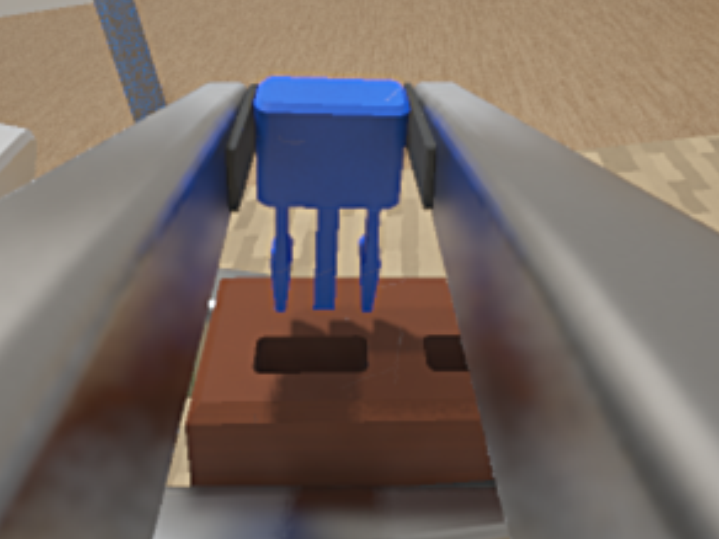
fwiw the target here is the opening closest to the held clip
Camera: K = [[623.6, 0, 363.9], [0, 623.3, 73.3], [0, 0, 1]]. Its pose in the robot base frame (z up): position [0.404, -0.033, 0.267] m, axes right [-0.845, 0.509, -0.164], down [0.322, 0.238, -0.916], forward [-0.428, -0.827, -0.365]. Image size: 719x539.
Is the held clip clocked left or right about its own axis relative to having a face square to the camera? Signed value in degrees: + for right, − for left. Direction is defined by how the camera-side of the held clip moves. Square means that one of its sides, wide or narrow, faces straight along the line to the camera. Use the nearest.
1
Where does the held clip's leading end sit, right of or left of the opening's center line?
right
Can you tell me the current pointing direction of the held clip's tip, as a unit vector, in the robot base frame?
[0.15, -0.18, -0.97]
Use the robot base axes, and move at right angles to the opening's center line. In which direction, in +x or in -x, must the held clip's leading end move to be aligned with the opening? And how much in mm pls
4.5 mm +x
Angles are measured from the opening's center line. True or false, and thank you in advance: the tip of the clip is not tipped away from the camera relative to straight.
False
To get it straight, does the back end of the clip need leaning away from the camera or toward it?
Away from the camera
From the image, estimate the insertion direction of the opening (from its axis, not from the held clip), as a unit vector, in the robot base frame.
[0.17, -0.10, -0.98]
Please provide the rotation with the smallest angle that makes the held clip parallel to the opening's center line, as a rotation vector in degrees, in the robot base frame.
[5, -1, 1]
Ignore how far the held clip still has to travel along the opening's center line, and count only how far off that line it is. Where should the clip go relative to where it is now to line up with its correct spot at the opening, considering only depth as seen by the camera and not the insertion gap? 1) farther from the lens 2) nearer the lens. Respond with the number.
2
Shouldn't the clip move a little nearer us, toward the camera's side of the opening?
Yes
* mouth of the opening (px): (311, 353)
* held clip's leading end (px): (324, 296)
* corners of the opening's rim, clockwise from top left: (257, 336), (366, 335), (369, 372), (251, 374)
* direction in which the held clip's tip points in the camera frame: [-0.06, 0.90, 0.44]
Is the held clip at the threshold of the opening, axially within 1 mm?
no
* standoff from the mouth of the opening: 7.4 mm
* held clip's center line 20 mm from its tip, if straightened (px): (325, 200)
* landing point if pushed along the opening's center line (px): (323, 328)
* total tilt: 5°
